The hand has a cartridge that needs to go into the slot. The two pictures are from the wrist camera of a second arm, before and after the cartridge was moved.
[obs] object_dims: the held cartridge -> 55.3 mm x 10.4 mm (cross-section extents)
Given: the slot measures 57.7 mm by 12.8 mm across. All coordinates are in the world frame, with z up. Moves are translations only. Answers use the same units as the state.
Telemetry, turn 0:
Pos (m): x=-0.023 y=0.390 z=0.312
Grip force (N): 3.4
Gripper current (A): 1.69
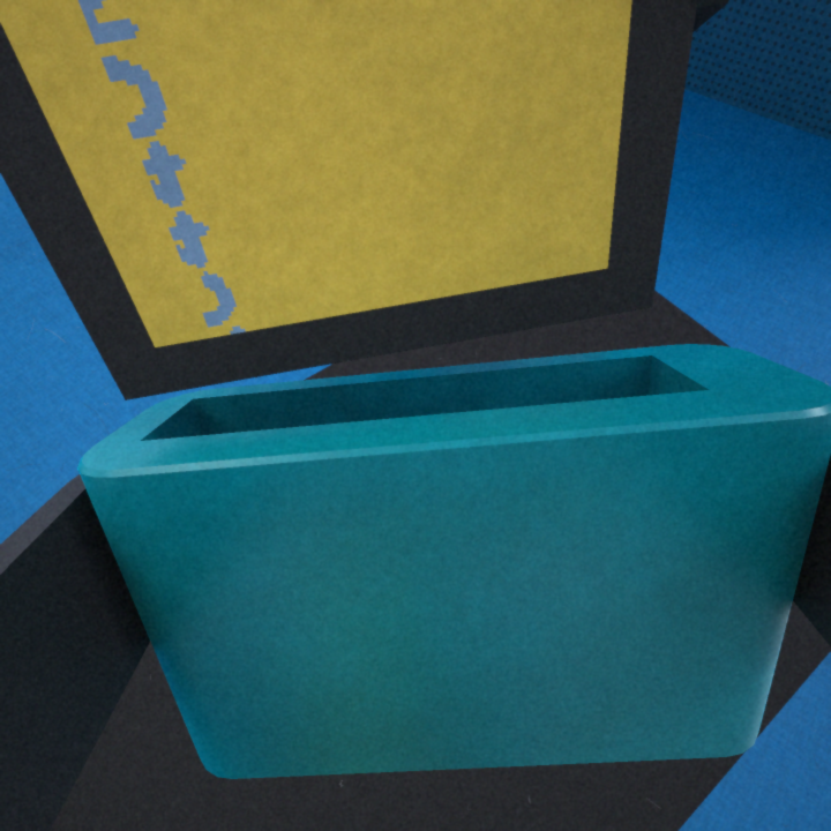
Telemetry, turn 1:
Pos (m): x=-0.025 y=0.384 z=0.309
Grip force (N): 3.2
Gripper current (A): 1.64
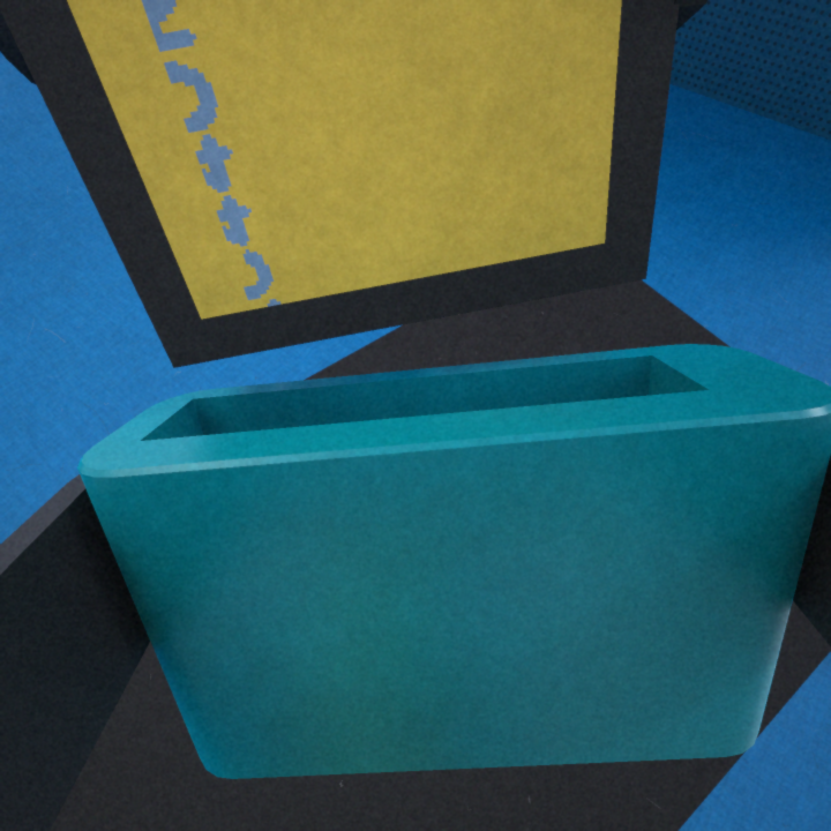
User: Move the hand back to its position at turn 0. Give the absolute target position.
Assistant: x=-0.023 y=0.390 z=0.312
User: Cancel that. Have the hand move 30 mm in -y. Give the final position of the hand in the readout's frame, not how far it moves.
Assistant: x=-0.025 y=0.354 z=0.309
